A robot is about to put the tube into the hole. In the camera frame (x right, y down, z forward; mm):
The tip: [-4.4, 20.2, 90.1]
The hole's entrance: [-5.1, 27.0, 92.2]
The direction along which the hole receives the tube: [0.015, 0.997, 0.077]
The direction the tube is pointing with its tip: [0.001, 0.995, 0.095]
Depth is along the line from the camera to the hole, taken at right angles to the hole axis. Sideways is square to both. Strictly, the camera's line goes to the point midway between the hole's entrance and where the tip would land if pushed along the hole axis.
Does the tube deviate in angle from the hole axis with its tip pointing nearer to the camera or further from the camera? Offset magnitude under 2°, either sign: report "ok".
ok
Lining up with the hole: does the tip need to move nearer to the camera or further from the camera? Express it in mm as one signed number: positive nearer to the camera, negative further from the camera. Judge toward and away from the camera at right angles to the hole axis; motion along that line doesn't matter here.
-1.7
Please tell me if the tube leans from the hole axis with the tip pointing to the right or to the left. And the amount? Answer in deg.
left, 1°
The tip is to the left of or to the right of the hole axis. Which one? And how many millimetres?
right, 0.7 mm
